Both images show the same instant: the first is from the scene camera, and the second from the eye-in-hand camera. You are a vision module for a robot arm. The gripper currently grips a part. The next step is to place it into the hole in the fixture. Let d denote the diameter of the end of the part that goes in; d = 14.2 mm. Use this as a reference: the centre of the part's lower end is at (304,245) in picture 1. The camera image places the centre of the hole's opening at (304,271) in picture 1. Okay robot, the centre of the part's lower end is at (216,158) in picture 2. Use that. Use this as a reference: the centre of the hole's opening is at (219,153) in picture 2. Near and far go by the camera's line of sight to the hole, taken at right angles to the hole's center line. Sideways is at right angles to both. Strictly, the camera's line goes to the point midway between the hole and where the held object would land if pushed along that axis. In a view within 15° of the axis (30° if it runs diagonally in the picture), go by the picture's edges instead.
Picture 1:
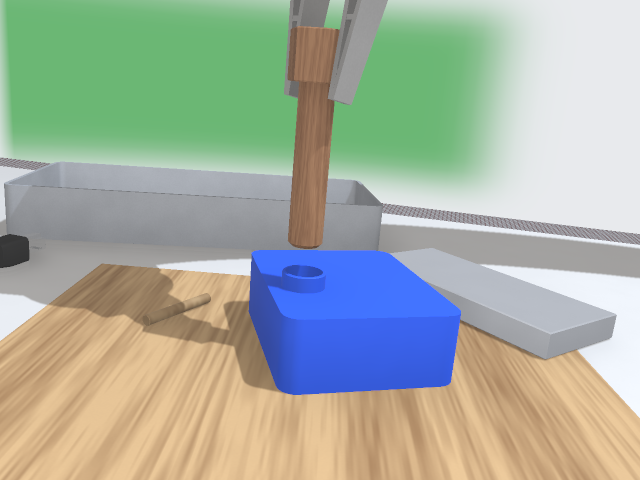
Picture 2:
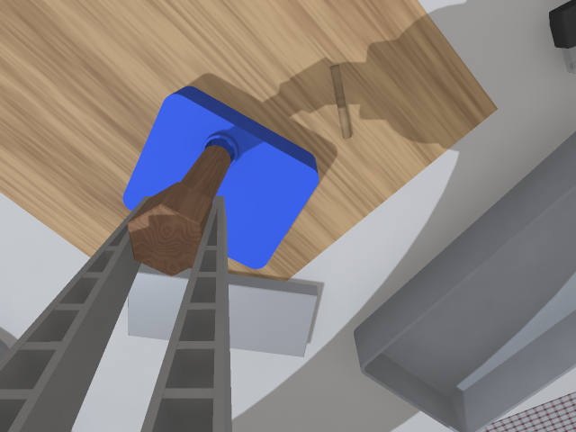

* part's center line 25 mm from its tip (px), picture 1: (309,185)
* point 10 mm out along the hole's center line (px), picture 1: (306,247)
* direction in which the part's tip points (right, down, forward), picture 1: [-0.08, 0.96, 0.26]
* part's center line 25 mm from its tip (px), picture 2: (206,176)
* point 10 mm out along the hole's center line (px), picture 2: (216,158)
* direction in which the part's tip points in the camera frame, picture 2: [0.01, -0.42, 0.91]
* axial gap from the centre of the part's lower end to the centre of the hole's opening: 11 mm
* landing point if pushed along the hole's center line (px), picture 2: (220,152)
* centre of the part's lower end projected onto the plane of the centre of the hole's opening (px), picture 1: (302,270)
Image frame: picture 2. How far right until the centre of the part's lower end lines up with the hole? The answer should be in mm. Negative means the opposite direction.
0
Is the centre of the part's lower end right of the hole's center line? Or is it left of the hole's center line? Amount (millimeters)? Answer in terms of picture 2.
0 mm
